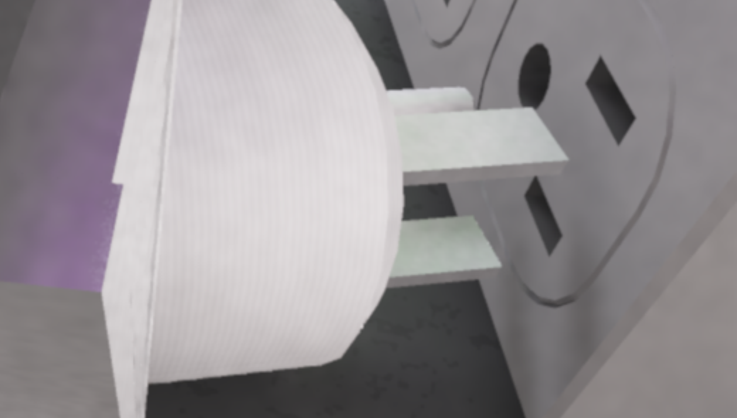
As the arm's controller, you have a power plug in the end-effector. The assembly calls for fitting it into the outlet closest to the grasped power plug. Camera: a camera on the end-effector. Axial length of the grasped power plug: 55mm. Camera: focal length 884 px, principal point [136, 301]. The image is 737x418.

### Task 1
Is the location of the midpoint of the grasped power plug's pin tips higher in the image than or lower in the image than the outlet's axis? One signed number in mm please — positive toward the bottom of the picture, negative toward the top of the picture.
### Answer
3.2
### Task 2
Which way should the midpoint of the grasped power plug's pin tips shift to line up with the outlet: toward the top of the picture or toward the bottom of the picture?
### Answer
Up
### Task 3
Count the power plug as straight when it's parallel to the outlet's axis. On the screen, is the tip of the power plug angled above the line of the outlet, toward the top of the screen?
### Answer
Yes
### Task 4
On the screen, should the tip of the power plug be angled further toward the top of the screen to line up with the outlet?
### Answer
No
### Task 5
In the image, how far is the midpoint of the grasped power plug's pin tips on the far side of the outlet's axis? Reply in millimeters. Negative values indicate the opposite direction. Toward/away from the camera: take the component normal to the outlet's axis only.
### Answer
2.7
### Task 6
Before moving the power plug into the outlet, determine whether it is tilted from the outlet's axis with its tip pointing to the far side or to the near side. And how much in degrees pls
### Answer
Far side, 9 deg
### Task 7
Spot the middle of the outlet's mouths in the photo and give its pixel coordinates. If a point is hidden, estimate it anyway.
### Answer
[554, 120]
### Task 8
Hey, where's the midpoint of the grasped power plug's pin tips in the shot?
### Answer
[491, 155]
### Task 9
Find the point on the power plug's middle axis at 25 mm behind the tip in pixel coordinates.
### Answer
[223, 174]
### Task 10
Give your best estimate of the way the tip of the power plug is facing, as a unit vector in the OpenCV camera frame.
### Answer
[0.98, -0.09, 0.18]
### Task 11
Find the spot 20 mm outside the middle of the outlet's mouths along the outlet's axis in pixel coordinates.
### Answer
[324, 115]
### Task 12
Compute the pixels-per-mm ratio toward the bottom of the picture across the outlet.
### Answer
11.9
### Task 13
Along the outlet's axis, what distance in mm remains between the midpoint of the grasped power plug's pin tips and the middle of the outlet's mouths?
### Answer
4.0 mm
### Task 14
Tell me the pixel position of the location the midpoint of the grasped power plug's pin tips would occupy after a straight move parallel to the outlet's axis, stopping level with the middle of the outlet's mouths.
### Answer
[535, 156]
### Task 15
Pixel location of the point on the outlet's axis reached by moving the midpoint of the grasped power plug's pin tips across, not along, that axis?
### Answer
[508, 119]
